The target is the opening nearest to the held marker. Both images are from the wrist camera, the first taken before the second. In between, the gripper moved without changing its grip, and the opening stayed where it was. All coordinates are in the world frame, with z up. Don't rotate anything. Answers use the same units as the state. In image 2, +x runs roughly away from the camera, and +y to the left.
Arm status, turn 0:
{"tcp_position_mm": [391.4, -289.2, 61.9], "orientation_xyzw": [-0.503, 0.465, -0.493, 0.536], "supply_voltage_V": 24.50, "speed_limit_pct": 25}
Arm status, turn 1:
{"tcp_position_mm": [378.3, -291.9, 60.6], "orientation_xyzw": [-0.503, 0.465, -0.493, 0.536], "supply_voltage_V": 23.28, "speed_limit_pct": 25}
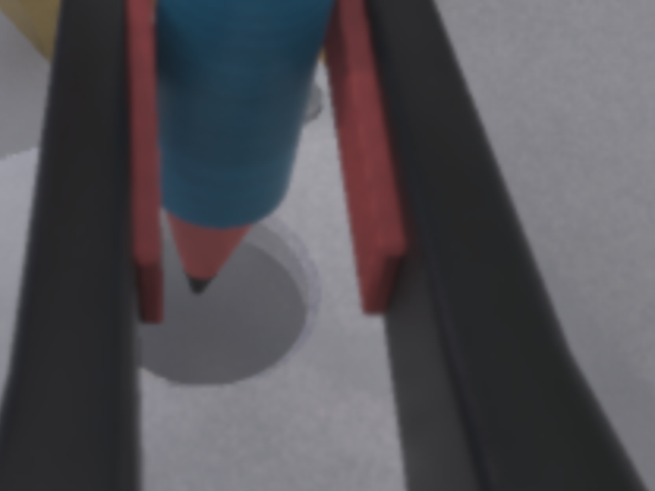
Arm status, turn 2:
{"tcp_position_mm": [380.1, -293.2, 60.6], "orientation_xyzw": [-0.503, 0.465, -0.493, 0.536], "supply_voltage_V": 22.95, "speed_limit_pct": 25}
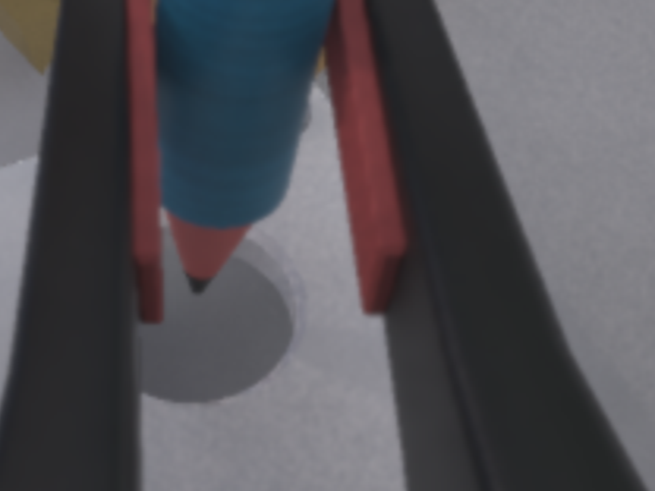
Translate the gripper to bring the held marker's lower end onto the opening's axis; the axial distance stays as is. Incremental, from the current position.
[0.7, 0.7, 0.0]

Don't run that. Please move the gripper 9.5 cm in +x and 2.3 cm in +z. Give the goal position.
[475.1, -293.2, 83.6]

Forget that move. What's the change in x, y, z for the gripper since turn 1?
[1.8, -1.3, 0.0]

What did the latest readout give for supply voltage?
22.95 V
